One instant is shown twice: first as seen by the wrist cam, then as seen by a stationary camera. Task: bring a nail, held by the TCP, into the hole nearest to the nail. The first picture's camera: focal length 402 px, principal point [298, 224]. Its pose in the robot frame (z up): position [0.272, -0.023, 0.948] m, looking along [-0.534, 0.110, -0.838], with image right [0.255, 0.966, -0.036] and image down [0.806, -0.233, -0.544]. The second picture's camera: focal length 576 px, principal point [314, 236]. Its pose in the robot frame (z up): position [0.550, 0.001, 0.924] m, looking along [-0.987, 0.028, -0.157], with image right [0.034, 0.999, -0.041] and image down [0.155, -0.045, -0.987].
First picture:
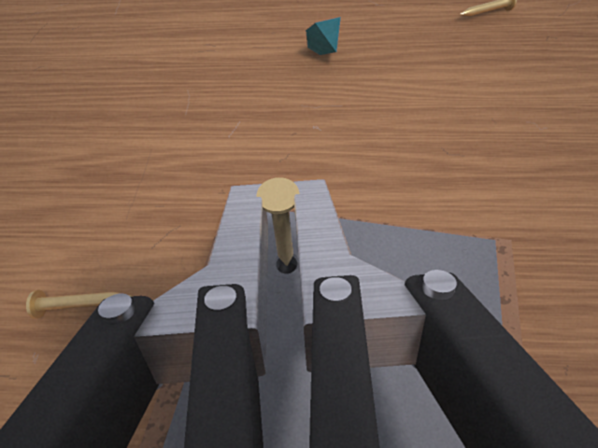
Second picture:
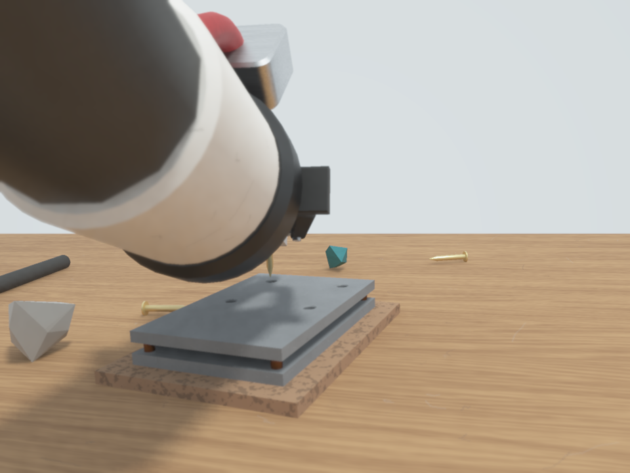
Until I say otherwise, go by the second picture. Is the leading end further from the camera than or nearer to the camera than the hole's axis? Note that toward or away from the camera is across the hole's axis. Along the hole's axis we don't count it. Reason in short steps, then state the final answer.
The second picture: leading end at [270, 276], hole at [271, 281]
The first picture: leading end at [286, 264], hole at [286, 263]
Let g be the gap along the axis, d the offset away from the second picture's camera, and s the offset to the right in the second picture
s ≈ -0.4 mm
In the second picture it looks 2.6 mm out along the axis: 0.97 g + 0.23 d = 2.6
In the first picture it looks -0.4 mm out along the axis: 0.46 g + 0.87 d + 0.16 s = -0.4
Solving: g = 3.2 mm, d = -2.1 mm
Answer: Nearer
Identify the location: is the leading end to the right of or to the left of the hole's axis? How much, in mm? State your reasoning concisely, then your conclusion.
Leading end at [270, 276], hole at [271, 281]
Gap along the axis ≈ 3.2 mm
Pushed straight in, it lands at [270, 282]
Its miss has a component of 0.7 px to the left
Scale that way ≈ 1.72 px/mm
Offset = 0.7 / 1.72 = 0.4 mm
Answer: Left, 0.4 mm
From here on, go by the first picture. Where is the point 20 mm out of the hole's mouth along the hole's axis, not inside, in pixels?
[281, 224]
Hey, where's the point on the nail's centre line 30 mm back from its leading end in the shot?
[278, 196]
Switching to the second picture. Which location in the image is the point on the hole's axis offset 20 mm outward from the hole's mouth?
[269, 247]
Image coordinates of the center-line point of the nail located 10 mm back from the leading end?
[269, 259]
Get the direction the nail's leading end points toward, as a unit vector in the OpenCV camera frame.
[0.03, 0.99, 0.13]
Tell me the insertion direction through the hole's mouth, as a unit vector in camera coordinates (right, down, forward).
[0.04, 0.99, 0.16]
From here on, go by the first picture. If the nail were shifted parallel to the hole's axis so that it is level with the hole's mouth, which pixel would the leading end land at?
[287, 269]
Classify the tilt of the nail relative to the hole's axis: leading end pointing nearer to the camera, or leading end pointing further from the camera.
Nearer
